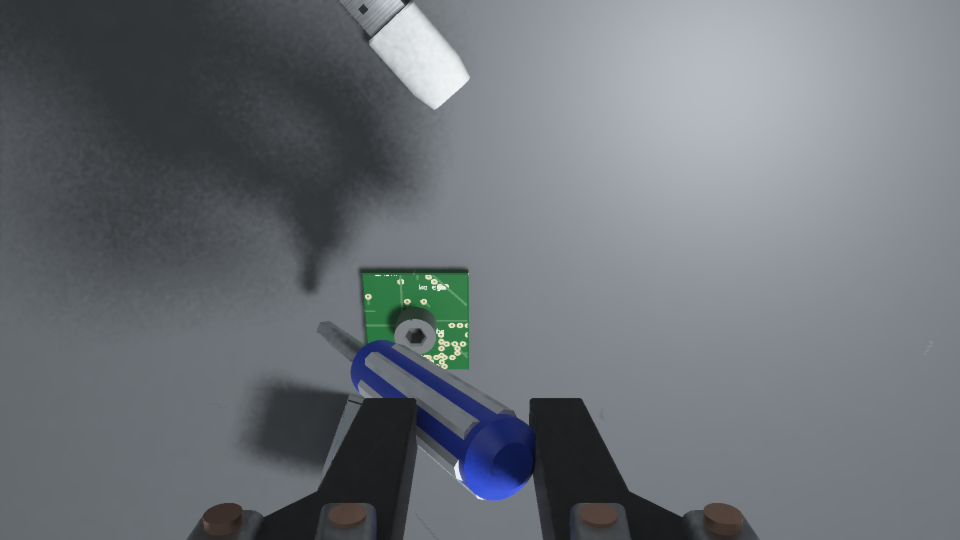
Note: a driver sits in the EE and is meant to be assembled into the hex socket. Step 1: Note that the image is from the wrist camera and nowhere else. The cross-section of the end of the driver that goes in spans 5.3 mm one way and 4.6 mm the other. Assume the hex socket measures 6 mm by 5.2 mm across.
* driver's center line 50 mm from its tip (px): [389, 376]
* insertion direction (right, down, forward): [0.00, -0.44, 0.90]
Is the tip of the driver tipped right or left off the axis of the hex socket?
left
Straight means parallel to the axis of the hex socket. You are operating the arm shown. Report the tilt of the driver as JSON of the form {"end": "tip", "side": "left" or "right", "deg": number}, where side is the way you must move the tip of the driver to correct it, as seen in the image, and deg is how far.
{"end": "tip", "side": "right", "deg": 22}
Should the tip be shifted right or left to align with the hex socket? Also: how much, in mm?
right, 25.7 mm
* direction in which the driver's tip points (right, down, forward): [-0.47, -0.14, 0.87]
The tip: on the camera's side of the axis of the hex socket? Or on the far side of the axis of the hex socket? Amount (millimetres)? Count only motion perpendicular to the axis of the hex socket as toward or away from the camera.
camera's side, 1.6 mm
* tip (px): [325, 329]
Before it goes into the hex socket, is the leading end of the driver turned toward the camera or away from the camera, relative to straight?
away
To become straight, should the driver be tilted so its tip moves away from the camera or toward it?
It should be tilted so its tip moves toward the camera.
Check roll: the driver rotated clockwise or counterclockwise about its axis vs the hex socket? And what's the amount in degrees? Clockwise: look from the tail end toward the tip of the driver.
0 deg
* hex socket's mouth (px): [415, 337]
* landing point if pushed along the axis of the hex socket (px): [331, 312]
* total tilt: 32 deg
